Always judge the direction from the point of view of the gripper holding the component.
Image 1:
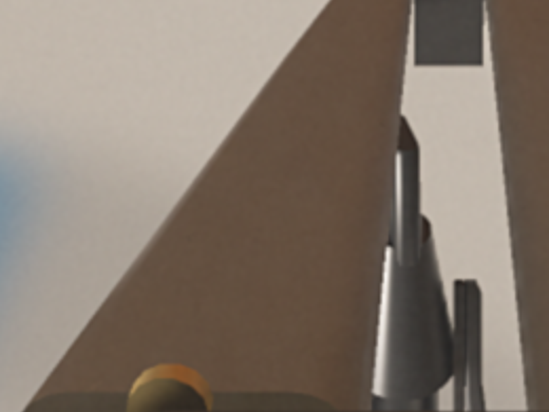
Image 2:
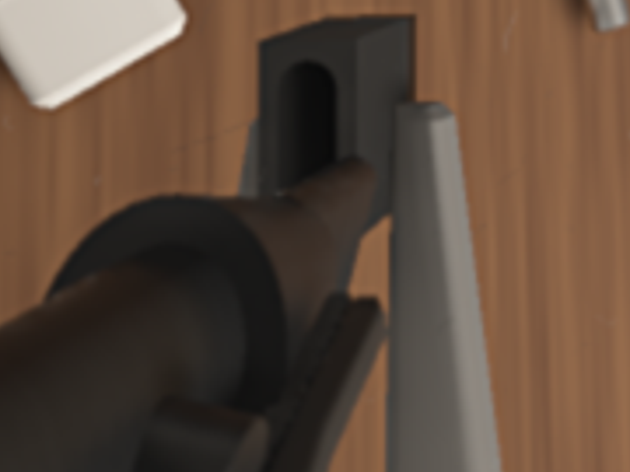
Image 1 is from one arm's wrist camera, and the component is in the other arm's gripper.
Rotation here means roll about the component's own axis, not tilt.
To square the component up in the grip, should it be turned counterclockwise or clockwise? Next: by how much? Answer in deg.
Counterclockwise, 14°
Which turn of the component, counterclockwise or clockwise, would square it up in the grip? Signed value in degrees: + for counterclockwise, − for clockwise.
14
